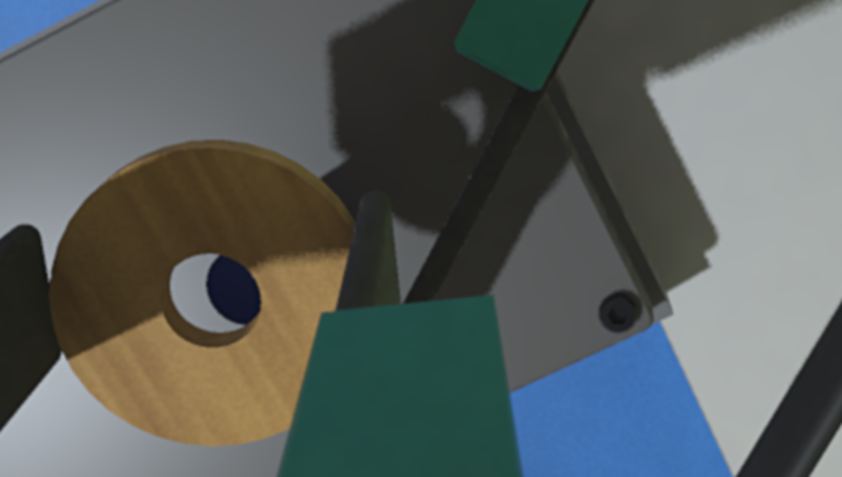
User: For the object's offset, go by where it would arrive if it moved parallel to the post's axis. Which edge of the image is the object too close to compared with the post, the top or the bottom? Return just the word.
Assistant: top
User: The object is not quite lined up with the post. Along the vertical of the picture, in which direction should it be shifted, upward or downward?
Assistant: Downward
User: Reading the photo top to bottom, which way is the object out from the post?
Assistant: Toward the top
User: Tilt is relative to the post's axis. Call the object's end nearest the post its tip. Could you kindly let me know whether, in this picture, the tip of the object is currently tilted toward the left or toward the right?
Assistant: The tip is tilted toward the left.
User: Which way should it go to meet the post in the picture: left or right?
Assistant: Right
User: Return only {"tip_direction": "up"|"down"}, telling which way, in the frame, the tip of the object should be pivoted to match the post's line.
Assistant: {"tip_direction": "down"}
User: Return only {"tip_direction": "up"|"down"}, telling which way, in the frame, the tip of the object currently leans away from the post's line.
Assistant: {"tip_direction": "up"}
